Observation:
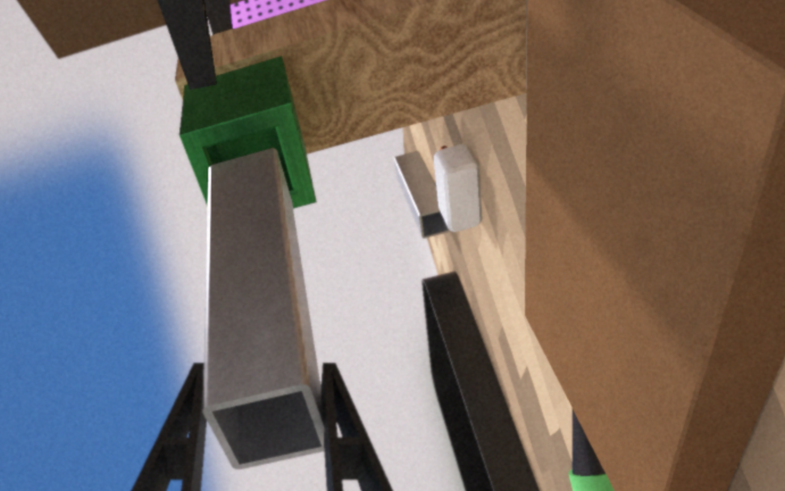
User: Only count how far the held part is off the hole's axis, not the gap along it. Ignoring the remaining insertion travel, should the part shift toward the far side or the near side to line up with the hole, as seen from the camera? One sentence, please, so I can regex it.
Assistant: It should shift toward the far side.
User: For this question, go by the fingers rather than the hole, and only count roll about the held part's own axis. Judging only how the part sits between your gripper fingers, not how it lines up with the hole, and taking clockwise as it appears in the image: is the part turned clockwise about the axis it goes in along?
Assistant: No
